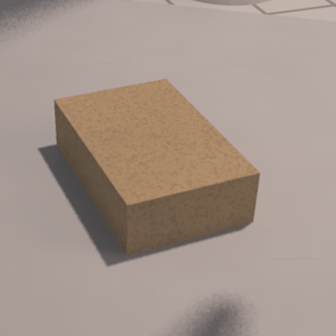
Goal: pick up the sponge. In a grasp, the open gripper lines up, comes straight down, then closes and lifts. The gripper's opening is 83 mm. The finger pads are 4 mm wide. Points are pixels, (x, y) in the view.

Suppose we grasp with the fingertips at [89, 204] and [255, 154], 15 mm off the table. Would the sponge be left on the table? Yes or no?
No
